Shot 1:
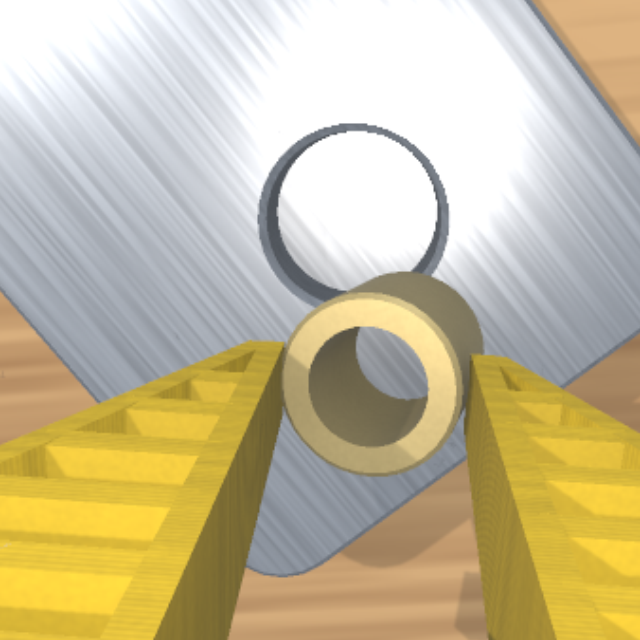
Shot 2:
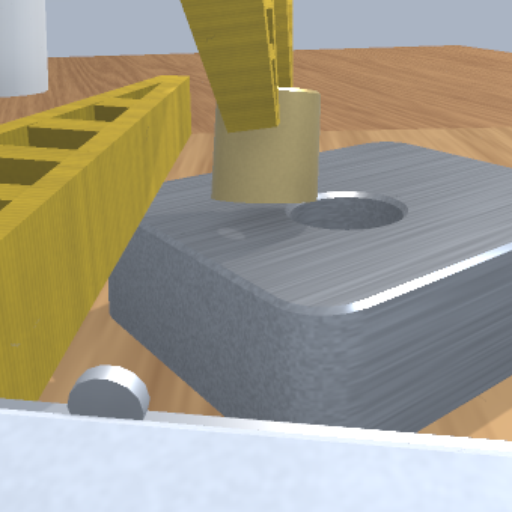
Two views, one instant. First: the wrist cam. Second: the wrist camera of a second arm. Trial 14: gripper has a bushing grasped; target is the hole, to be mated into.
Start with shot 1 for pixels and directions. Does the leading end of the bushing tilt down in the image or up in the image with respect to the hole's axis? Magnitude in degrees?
1.9° down
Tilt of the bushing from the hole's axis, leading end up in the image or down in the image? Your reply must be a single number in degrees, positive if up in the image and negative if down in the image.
-1.9
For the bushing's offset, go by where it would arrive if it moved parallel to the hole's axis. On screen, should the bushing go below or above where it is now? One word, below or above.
above
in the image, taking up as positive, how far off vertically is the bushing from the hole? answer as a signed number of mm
-19.5 mm
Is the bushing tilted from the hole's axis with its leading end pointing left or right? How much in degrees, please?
12.2° right
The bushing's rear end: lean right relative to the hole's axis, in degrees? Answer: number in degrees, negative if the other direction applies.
-12.2
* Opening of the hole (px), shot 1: (353, 221)
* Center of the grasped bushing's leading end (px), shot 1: (405, 349)
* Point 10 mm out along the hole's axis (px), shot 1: (350, 227)
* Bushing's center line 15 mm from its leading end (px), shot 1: (384, 370)
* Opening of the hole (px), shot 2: (346, 209)
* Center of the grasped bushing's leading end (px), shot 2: (264, 198)
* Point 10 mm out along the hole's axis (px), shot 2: (347, 169)
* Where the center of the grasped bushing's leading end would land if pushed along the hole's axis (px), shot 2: (264, 221)
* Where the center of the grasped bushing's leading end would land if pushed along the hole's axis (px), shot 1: (404, 341)
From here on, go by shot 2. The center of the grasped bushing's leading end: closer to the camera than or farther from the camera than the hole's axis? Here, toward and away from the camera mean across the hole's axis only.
Closer
